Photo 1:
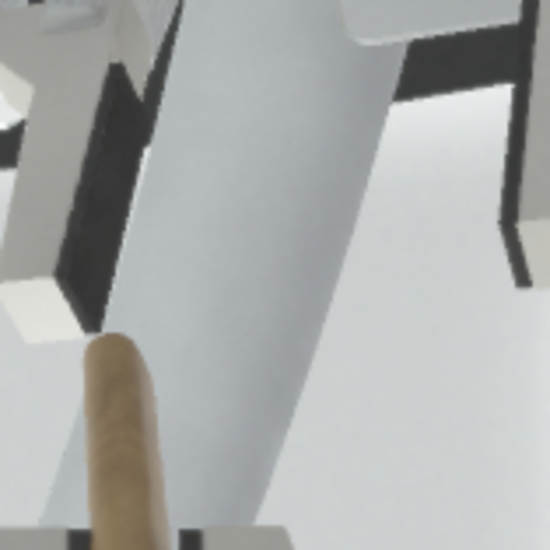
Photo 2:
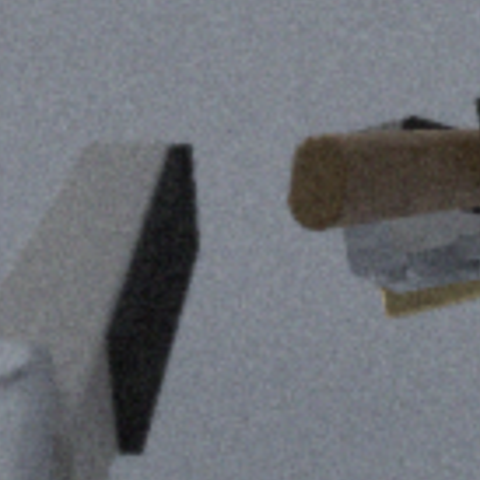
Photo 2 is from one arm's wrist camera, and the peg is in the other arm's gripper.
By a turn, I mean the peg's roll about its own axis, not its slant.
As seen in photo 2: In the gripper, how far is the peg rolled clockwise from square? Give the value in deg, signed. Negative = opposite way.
23.1
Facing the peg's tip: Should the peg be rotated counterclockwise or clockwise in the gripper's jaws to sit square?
Counterclockwise
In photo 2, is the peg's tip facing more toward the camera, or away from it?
Toward
